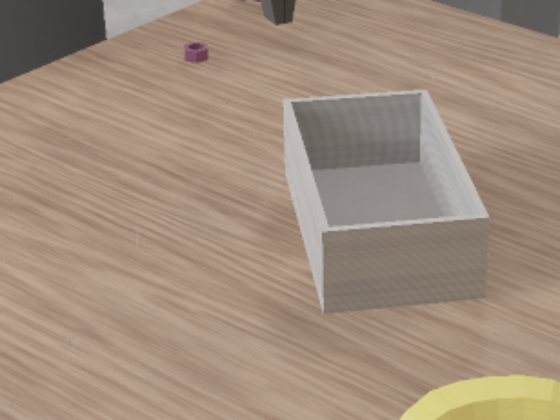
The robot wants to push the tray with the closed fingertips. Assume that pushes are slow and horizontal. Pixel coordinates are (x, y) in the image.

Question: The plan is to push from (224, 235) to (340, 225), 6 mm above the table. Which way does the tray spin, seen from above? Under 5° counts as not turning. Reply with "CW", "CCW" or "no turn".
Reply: no turn
